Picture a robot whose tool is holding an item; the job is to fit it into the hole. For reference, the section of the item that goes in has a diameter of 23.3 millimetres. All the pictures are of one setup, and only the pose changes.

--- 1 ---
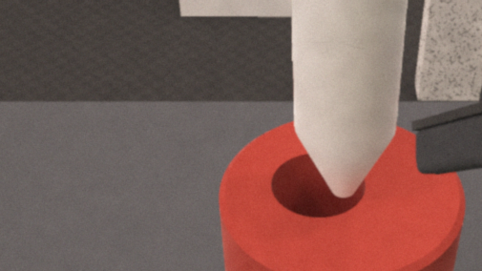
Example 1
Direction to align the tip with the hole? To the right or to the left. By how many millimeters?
Left, 6 mm
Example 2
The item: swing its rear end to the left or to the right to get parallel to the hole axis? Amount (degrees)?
Right, 1°
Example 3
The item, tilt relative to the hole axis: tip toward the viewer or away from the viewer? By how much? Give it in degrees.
Away, 1°
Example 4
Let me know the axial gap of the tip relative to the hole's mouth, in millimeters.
4 mm

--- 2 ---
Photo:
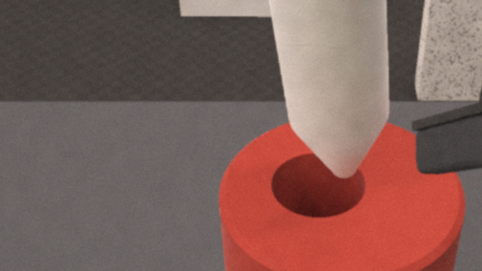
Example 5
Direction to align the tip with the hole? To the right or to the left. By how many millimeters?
Left, 6 mm
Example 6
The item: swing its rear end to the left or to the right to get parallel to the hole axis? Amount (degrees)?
Right, 6°
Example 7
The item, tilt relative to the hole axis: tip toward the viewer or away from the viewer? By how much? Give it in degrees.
Away, 8°
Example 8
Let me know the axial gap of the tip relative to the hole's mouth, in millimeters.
6 mm
